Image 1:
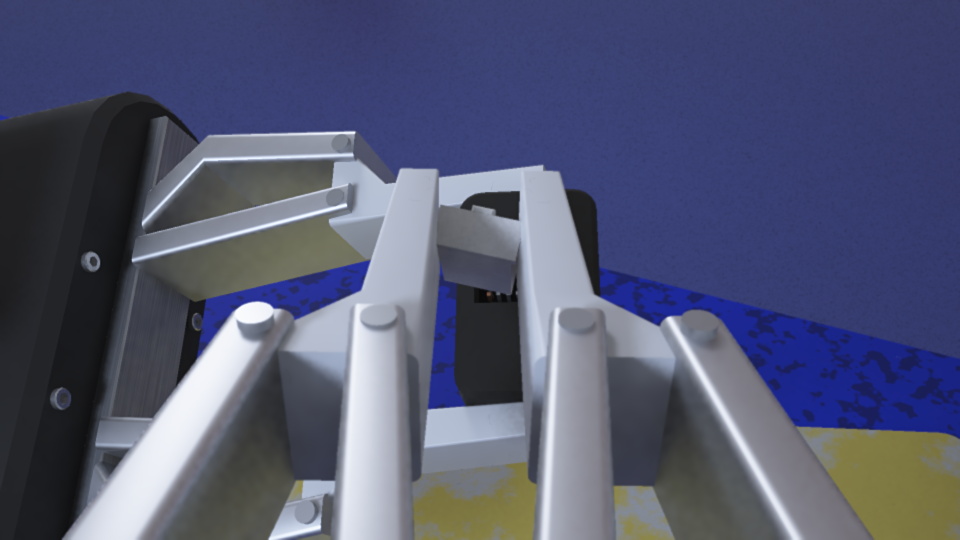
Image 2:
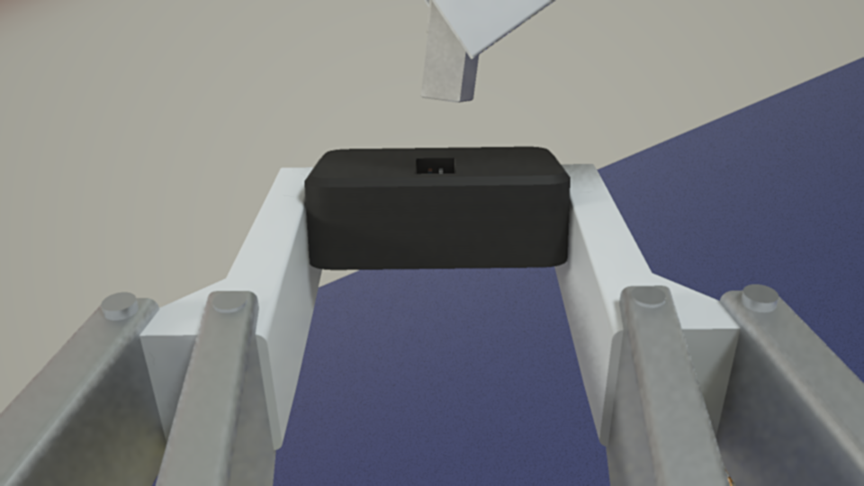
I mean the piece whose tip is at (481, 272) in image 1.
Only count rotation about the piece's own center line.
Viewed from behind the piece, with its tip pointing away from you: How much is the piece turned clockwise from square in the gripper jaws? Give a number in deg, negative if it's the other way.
+12

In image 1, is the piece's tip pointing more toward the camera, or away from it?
Away

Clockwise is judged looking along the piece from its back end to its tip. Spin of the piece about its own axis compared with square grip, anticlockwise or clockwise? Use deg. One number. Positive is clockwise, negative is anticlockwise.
+12

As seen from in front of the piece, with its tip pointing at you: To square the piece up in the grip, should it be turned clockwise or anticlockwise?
Clockwise
